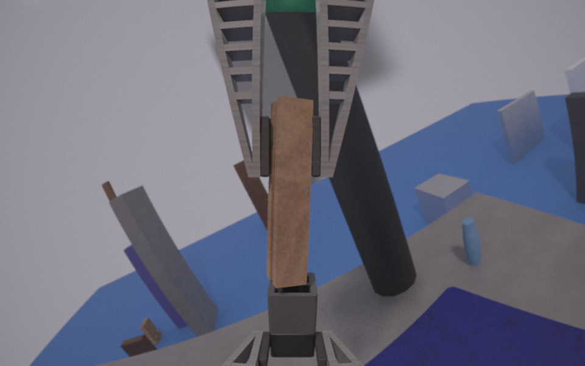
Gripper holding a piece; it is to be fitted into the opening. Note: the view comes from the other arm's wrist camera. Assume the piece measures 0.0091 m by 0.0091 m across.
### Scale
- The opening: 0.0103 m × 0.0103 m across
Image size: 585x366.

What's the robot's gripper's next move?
Tilt the piece's rear end 6 deg to the near side, pivoting on its tip. Roll it 21 deg clockwise, as seen from its rear end. Move the piece 1.9 mm right and 3.4 mm to the far side. Then guide it straight in.
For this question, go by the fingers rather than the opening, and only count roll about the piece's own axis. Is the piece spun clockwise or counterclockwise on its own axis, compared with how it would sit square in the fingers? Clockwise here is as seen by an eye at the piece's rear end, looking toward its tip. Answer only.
counterclockwise
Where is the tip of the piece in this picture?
[286, 280]
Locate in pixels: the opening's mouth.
[292, 283]
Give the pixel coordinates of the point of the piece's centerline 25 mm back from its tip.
[288, 195]
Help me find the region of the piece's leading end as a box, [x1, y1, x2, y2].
[267, 273, 306, 287]
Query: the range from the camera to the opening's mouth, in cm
8.6 cm
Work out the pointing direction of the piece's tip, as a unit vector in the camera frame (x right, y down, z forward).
[-0.03, 1.00, 0.05]
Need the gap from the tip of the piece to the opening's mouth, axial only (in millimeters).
3.1
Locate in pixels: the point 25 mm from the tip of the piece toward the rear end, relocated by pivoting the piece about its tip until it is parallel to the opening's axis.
[285, 196]
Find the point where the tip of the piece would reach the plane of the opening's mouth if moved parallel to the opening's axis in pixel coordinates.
[286, 289]
